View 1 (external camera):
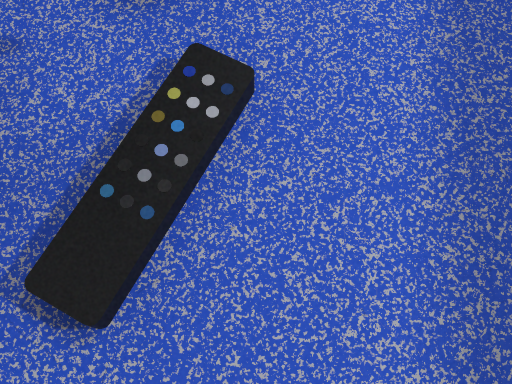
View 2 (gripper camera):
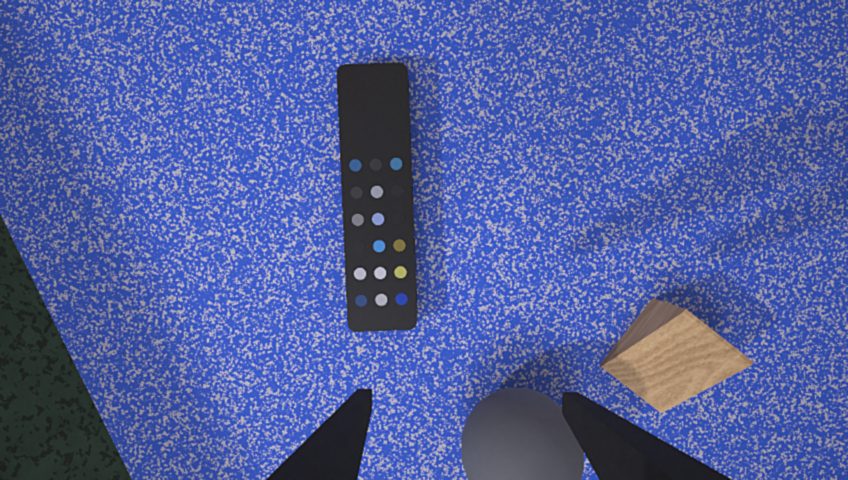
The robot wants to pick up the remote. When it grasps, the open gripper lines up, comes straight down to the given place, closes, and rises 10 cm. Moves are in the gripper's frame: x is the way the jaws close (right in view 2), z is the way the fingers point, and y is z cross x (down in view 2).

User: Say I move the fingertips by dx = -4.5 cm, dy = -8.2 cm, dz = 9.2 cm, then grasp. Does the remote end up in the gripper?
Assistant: Yes

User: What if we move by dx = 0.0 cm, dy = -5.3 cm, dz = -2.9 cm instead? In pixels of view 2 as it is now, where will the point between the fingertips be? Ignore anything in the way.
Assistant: [480, 276]

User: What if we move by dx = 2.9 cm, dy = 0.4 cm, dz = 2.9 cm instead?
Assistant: [522, 385]
